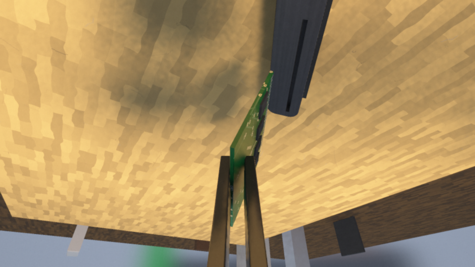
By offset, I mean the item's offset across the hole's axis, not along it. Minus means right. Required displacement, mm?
-7.2 mm
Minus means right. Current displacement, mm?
7.2 mm
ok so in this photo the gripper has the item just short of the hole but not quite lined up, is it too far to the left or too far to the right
too far to the left
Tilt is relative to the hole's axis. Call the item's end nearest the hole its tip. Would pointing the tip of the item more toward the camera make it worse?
No
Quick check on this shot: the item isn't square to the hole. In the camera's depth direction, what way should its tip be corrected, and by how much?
Toward the camera, 7°
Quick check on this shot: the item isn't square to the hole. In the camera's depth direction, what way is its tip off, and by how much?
Away from the camera, 7°
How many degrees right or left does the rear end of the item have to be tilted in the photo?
2° right.
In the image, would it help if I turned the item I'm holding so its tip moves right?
No
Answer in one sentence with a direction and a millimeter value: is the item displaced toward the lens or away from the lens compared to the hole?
It is displaced 9.9 mm away from the lens.
